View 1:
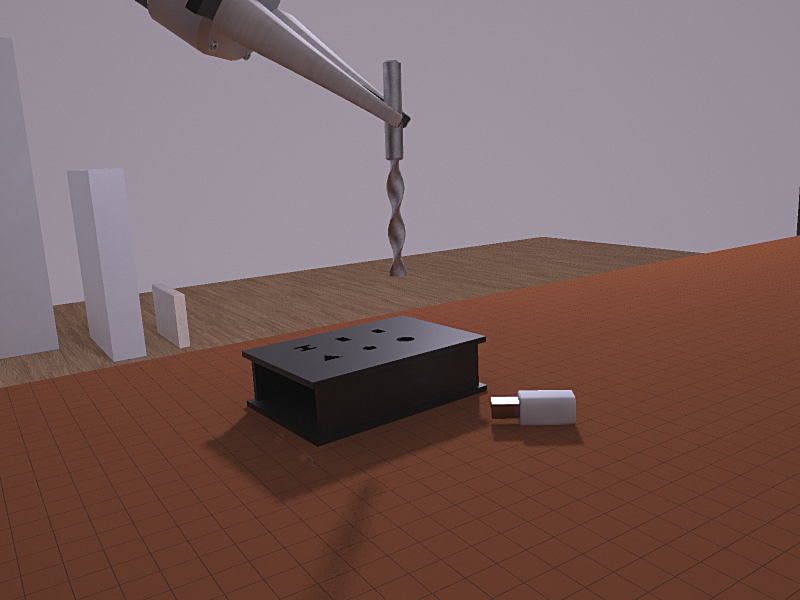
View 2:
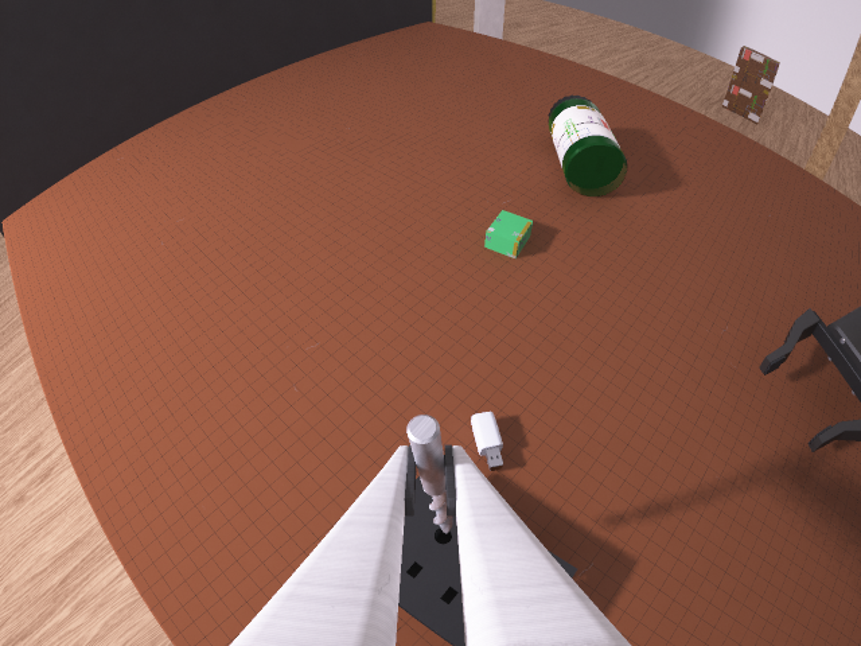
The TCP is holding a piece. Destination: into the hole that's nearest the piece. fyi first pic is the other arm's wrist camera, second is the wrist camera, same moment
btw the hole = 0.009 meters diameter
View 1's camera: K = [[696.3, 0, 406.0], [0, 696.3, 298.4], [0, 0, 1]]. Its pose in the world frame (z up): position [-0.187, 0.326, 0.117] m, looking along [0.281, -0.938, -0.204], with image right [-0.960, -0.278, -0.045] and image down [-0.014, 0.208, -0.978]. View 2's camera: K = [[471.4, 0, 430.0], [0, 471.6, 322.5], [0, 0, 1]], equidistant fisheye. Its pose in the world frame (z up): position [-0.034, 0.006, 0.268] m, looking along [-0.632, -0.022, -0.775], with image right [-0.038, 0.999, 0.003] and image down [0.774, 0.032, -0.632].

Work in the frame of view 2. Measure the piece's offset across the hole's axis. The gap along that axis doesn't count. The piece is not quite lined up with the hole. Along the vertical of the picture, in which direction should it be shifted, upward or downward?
Upward
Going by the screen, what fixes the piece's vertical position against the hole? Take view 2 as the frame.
Bring it higher
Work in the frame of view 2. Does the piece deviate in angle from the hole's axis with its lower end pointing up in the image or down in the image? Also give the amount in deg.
0°
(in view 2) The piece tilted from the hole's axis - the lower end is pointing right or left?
right
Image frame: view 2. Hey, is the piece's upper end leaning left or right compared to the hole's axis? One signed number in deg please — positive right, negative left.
-5
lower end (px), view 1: (398, 276)
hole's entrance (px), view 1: (405, 339)
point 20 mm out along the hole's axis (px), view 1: (403, 299)
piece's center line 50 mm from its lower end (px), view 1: (394, 170)
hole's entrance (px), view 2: (443, 535)
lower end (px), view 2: (444, 524)
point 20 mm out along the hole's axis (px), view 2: (444, 526)
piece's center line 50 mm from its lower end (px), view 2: (436, 489)
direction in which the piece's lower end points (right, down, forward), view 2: [0.08, 0.63, 0.77]
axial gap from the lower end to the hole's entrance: 31.3 mm
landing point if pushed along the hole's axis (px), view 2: (442, 540)
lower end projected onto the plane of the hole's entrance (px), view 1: (401, 338)
